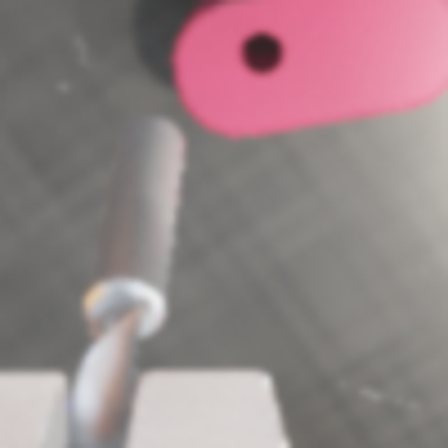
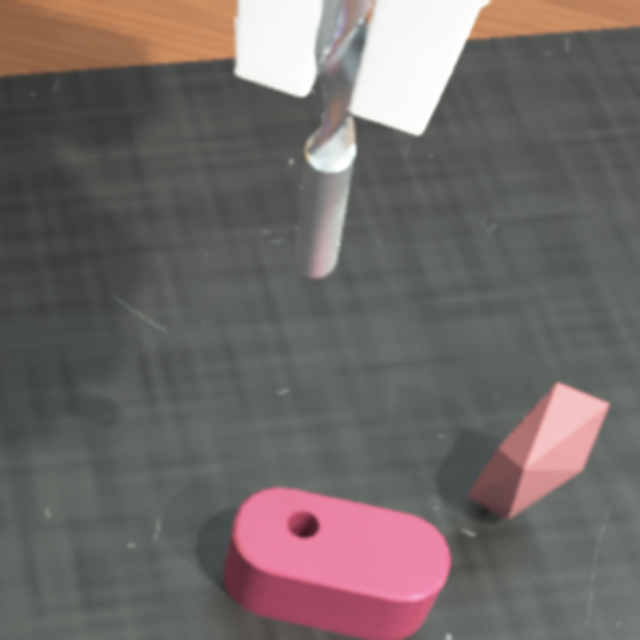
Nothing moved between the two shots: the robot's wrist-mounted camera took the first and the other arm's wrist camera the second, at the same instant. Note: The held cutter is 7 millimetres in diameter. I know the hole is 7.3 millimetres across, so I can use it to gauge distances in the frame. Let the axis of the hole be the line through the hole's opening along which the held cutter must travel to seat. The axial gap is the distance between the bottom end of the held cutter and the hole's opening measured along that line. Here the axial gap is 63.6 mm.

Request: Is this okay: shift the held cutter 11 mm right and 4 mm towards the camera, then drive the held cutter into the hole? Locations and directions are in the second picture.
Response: Not yet. Tilt the held cutter's rear end 3° right and 18° away from the camera, pivoting on its leading end. Then make that move, and push it straight in.
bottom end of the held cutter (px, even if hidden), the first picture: [150, 140]
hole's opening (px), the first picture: [262, 53]
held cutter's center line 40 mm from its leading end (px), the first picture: [109, 409]
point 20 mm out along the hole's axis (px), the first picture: [261, 78]
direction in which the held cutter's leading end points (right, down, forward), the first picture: [0.01, -0.74, 0.67]
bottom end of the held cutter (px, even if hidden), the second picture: [315, 260]
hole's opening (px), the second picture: [303, 524]
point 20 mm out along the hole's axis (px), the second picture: [322, 464]
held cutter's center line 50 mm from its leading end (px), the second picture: [346, 31]
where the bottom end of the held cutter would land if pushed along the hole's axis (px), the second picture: [257, 498]
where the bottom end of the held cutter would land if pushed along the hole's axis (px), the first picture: [189, 40]

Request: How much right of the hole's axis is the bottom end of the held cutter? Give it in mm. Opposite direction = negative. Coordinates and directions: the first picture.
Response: -12

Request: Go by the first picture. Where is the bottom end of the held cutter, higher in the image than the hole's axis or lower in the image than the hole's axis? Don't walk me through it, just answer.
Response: higher
